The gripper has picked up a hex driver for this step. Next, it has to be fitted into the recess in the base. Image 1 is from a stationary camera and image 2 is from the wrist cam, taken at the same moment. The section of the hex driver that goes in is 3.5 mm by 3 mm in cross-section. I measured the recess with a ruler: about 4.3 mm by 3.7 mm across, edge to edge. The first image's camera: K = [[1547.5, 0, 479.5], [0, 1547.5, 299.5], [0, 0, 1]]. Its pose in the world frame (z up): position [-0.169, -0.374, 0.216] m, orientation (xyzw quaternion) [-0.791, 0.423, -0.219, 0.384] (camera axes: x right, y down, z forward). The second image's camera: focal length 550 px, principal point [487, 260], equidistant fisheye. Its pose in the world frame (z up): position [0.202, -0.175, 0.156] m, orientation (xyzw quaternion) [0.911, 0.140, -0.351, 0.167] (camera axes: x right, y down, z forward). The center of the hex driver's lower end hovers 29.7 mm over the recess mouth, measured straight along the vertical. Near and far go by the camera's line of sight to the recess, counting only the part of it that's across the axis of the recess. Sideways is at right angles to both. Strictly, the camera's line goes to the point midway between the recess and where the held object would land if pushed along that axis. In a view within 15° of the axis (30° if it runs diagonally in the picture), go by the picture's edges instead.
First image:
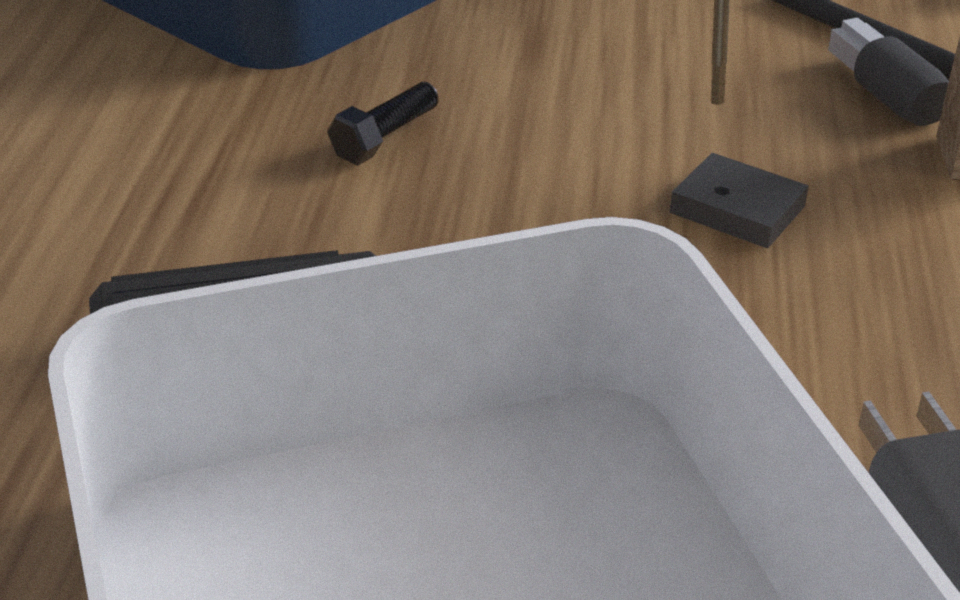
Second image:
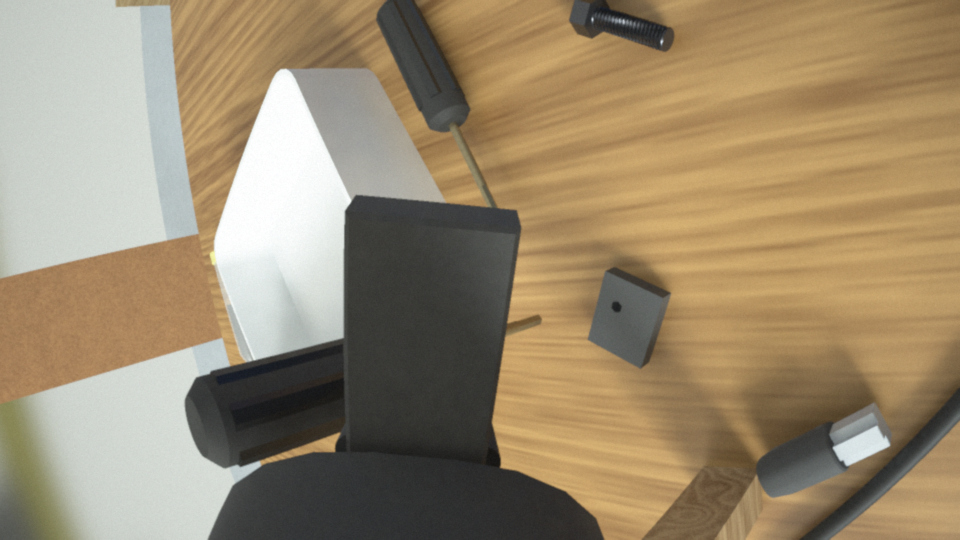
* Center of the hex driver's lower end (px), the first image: [717, 102]
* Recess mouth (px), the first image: [722, 190]
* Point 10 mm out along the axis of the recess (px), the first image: [726, 156]
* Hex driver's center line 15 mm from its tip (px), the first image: [719, 42]
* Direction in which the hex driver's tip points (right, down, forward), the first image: [0.05, 0.82, 0.57]
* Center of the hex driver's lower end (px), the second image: [538, 319]
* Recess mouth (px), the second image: [616, 306]
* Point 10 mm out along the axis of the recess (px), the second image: [600, 315]
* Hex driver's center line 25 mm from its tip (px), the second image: [480, 339]
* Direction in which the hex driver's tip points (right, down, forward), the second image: [0.67, -0.13, 0.73]
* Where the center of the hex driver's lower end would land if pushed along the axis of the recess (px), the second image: [592, 294]
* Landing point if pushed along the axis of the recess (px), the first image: [703, 209]
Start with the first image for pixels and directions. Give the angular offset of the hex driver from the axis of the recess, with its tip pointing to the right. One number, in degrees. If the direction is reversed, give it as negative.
4
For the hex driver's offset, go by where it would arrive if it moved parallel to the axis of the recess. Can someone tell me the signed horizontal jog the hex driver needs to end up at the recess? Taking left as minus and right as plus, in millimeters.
+3.9 mm
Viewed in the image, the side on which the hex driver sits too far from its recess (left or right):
Left
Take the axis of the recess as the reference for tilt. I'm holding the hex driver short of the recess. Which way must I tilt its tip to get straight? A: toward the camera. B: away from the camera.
B
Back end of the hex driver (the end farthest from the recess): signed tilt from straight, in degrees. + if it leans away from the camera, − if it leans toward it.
2°
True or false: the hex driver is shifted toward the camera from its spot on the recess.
True
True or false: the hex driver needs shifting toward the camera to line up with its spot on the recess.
False
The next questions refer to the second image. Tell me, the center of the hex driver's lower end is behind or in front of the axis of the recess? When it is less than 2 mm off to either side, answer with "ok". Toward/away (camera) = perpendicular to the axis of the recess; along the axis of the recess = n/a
Behind
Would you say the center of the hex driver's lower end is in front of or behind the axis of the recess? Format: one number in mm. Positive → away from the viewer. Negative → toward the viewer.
6.5
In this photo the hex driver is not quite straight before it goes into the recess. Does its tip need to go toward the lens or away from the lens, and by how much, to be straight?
Toward the lens, 3°
